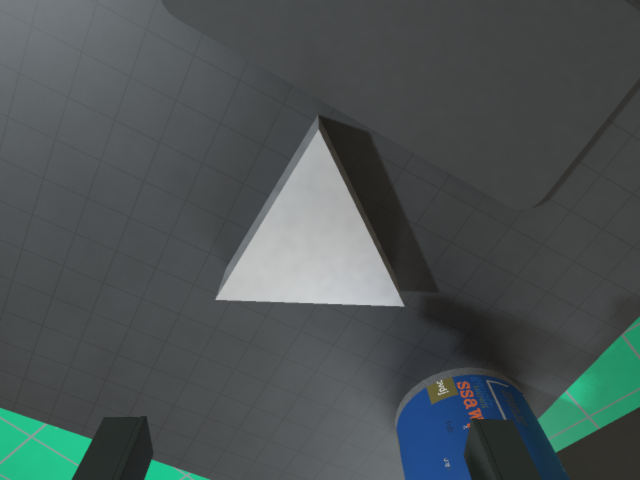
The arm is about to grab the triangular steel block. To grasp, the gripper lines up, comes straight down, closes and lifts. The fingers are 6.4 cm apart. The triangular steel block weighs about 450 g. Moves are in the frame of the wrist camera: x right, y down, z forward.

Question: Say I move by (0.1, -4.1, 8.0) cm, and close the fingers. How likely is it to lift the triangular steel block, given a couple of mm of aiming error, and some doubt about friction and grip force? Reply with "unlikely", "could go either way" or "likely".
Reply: could go either way

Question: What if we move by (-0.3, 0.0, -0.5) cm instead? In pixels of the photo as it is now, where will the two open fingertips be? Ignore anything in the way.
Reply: (127, 445) and (460, 446)

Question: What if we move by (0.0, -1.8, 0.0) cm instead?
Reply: (150, 343) and (466, 346)

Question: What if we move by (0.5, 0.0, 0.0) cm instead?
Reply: (173, 434) and (489, 436)

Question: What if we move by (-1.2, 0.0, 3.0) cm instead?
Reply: (147, 388) and (388, 390)

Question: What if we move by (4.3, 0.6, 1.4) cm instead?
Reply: (358, 437) and (633, 439)

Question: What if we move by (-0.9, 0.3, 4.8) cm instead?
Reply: (176, 380) and (387, 382)
